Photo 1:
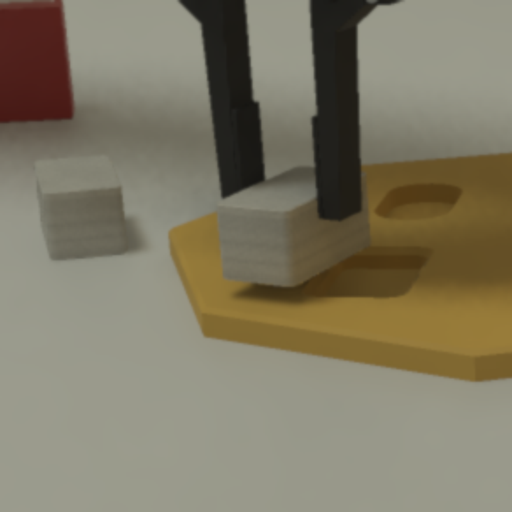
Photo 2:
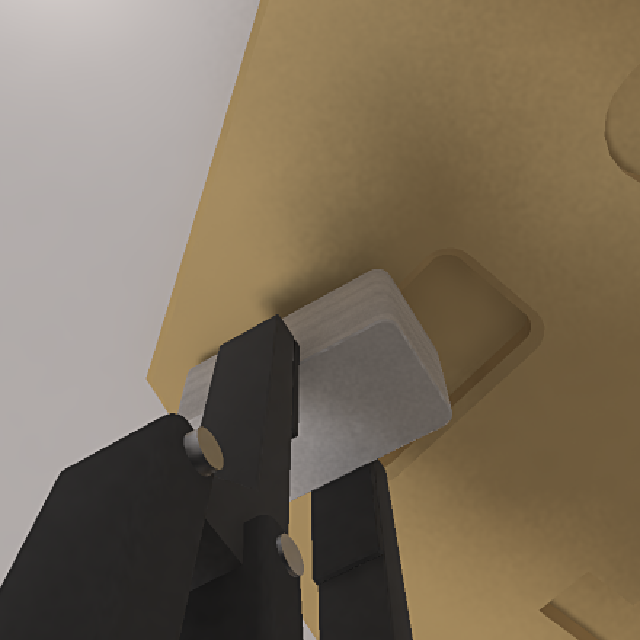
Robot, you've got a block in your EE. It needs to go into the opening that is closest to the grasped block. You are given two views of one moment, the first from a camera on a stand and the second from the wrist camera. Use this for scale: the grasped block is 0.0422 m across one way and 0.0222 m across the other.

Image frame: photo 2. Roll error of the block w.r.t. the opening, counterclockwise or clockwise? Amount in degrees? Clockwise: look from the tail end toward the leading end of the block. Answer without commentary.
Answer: clockwise, 18 deg
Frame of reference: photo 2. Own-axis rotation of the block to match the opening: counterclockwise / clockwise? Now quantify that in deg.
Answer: counterclockwise, 18 deg
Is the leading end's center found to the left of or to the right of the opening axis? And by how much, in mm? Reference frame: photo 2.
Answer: left, 18.2 mm
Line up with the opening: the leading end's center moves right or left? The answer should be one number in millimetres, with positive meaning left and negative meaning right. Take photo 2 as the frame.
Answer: -18.2
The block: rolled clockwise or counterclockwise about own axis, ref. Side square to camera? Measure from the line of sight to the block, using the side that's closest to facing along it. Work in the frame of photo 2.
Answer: counterclockwise
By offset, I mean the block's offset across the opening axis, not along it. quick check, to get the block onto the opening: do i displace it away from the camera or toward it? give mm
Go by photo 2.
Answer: away from the camera, 6.5 mm
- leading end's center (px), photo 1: (299, 261)
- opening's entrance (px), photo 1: (370, 270)
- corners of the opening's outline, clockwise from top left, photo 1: (343, 247), (429, 248), (399, 295), (306, 294)
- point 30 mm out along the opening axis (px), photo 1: (363, 162)
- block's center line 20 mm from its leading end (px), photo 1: (292, 188)
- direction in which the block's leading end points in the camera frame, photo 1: [0.01, 0.93, 0.36]
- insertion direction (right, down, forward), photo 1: [0.00, 0.94, 0.35]
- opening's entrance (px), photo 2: (411, 372)
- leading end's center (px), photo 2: (311, 366)
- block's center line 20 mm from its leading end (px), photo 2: (311, 426)
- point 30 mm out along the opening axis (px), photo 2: (430, 464)
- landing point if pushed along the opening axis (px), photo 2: (311, 352)
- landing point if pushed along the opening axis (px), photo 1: (300, 279)
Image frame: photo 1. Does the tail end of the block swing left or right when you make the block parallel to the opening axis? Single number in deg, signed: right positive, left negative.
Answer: 0
